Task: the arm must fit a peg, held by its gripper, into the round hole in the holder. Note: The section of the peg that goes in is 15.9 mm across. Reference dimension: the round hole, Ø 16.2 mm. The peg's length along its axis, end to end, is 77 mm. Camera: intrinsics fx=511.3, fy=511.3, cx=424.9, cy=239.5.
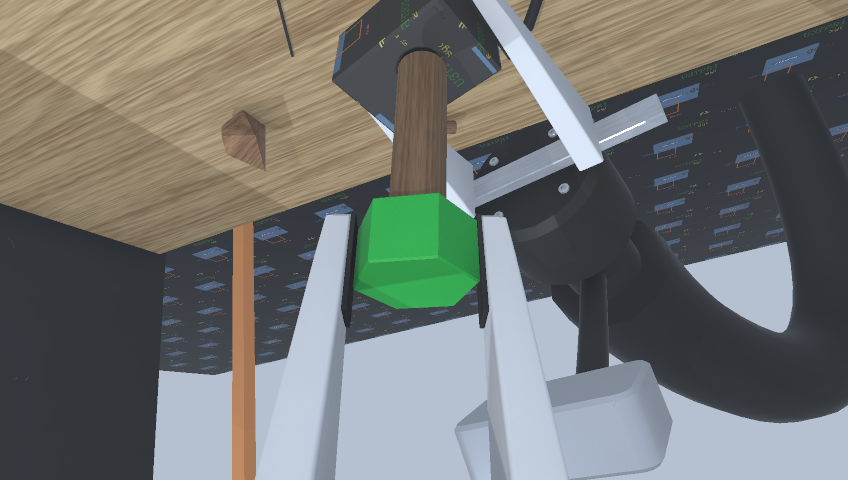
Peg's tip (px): (422, 70)
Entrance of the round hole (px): (421, 69)
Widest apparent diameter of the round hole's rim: 46 px
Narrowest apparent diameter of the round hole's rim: 39 px
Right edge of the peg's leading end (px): (446, 71)
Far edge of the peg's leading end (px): (422, 89)
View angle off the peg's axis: 41 degrees
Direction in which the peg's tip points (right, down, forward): [0.02, -0.86, 0.50]
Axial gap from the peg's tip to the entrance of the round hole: 12 mm
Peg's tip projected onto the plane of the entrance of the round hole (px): (422, 48)
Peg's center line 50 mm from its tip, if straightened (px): (421, 186)
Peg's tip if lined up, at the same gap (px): (421, 91)
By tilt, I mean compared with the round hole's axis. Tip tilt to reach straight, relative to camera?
5° away from the camera.
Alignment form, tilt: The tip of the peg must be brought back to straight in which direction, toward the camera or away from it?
The tip must be brought back 5° away from the camera.
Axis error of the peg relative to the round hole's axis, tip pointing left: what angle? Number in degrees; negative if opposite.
-1
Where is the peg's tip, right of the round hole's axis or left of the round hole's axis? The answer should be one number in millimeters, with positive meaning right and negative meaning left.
0
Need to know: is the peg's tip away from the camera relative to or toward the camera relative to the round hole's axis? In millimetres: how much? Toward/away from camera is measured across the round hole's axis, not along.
Toward, 8 mm
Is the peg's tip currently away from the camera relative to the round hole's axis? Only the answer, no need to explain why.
No
